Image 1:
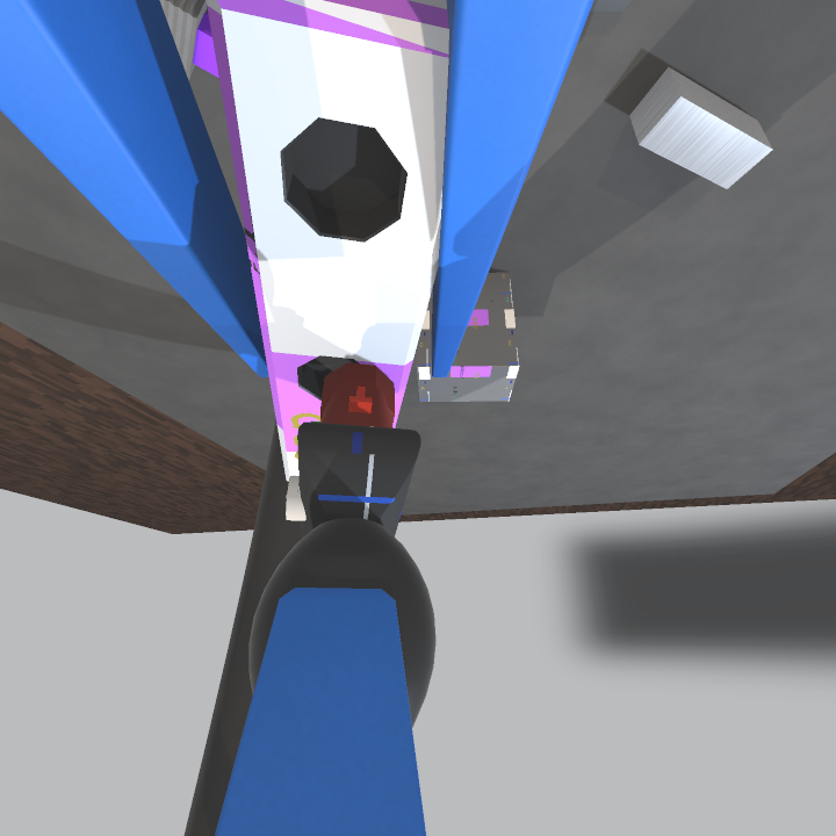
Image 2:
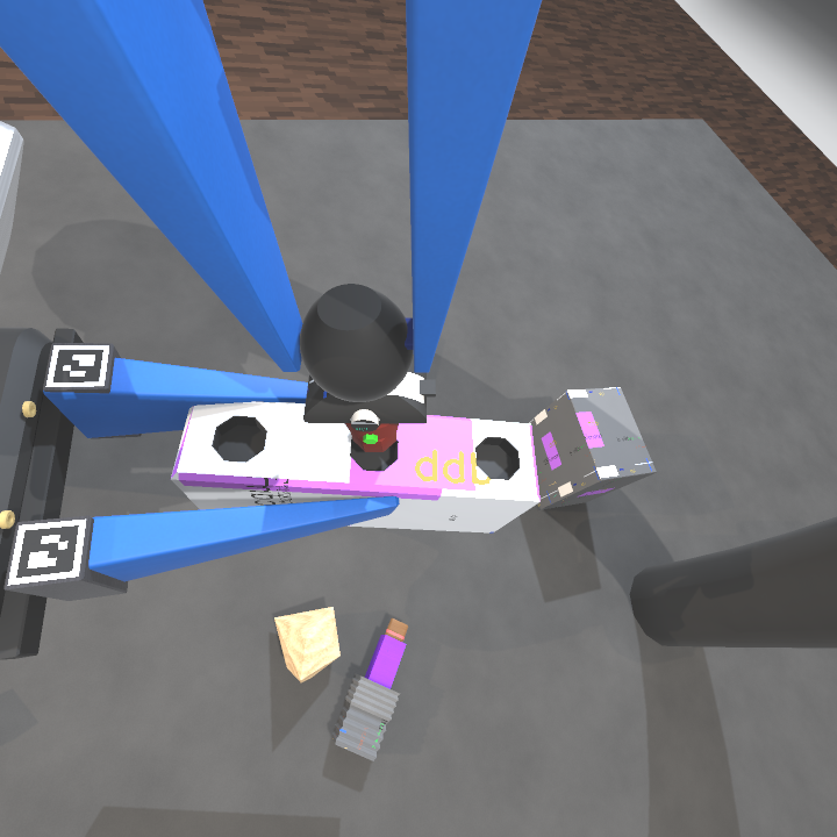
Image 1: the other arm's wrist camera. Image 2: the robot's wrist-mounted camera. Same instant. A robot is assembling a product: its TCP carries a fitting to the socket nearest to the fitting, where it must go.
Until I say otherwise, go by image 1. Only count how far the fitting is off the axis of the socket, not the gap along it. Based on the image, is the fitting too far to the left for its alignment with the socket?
No
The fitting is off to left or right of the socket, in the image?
Right
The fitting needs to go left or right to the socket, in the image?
Left
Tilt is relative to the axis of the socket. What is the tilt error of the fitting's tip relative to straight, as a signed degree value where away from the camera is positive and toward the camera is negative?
+10.1°
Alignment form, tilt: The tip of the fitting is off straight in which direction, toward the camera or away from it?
The tip is off straight by 10.1° away from the camera.
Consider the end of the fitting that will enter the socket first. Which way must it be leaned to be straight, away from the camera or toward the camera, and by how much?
Toward the camera, 10.1°
